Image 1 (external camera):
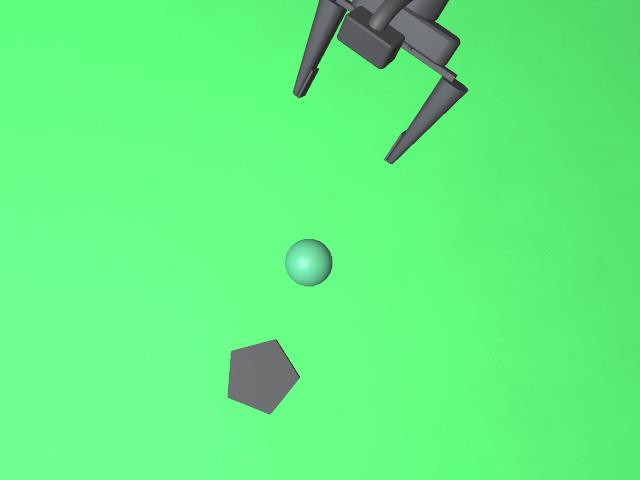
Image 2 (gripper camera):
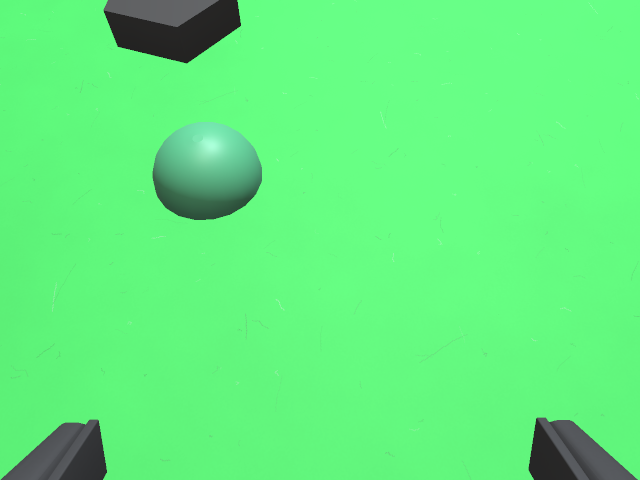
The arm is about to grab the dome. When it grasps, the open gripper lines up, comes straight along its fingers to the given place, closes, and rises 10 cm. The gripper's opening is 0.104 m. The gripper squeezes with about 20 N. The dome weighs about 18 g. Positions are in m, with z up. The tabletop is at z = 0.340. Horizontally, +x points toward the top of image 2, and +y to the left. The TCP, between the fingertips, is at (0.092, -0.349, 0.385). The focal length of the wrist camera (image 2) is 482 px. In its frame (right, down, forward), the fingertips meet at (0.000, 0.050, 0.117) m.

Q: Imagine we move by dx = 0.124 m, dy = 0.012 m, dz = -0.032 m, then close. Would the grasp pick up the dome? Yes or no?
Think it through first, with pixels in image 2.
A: Open fingertips: (172, 156) and (409, 155)
Their height above the table: 0.013 m
Way in: a finger hits the dome at (164, 177).
Answer: No

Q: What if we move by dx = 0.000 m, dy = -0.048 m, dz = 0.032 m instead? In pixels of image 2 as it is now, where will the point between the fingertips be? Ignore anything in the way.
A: (575, 412)

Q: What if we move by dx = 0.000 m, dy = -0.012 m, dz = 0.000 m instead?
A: (365, 444)
